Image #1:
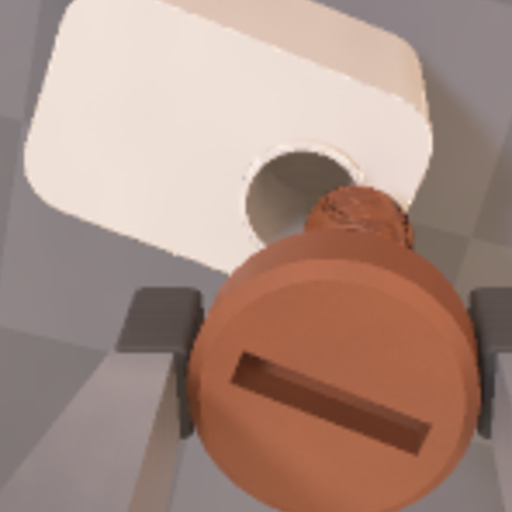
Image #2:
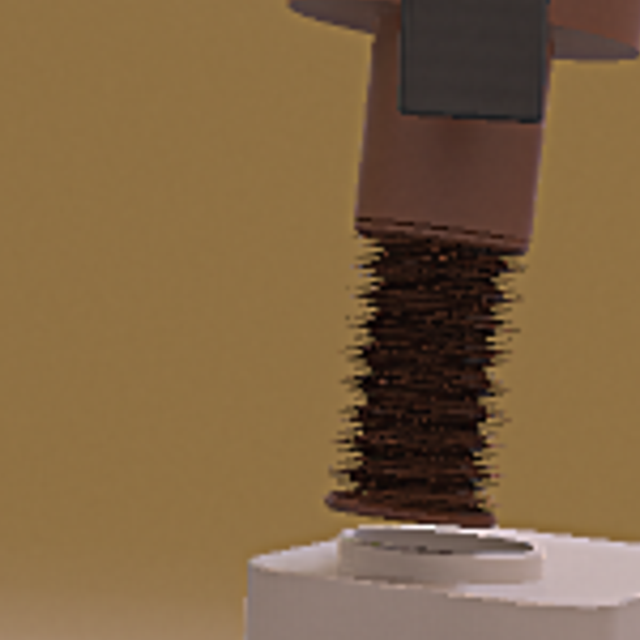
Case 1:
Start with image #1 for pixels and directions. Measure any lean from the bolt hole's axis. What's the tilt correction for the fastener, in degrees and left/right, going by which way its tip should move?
2.7° left
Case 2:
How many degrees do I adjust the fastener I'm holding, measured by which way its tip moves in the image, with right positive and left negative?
-2.7°
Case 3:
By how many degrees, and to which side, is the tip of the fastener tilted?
2.7° to the right
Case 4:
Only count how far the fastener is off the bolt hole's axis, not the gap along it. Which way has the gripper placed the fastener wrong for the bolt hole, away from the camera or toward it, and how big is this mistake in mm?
Away from the camera, 3.4 mm.
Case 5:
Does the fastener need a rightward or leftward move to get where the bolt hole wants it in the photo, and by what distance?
Leftward, 10.3 mm
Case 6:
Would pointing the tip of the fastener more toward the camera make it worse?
No
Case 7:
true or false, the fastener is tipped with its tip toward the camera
false
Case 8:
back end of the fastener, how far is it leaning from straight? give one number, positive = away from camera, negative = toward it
-2.3°
